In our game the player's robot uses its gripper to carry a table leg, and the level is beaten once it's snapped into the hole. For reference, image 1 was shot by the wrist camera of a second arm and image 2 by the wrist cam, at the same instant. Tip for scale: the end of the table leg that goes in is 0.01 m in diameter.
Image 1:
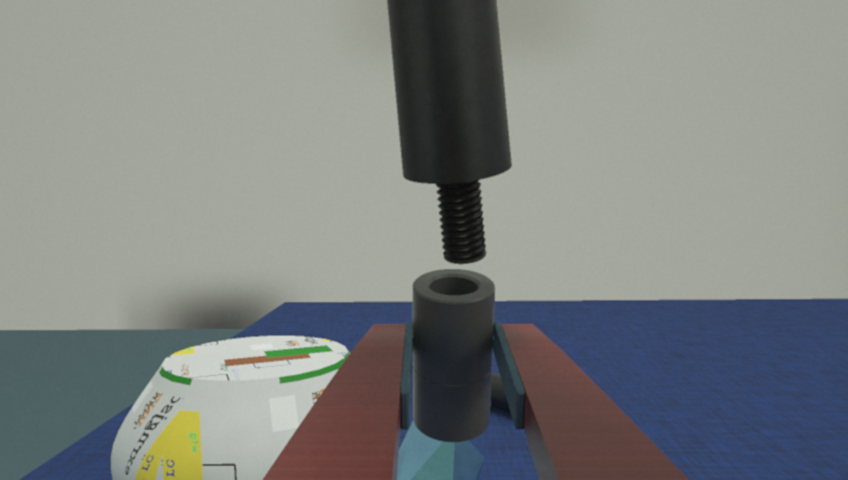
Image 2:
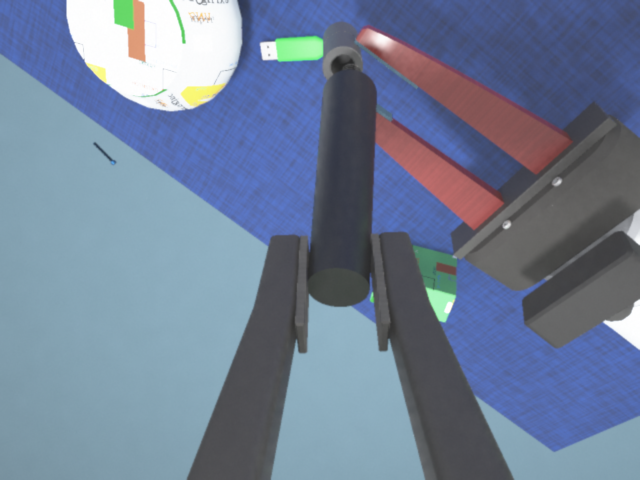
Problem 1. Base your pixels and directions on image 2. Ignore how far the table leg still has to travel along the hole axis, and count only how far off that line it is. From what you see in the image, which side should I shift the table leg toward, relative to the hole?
The left

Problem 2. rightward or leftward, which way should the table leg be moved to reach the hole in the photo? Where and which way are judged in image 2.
leftward

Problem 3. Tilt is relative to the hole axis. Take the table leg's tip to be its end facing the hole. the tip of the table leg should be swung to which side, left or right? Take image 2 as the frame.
left

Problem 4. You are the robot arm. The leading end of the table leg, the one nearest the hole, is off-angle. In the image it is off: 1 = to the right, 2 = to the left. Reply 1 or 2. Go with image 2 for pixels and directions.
1

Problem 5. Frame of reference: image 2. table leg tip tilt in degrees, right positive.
4.4

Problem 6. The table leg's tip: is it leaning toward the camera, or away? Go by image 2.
toward
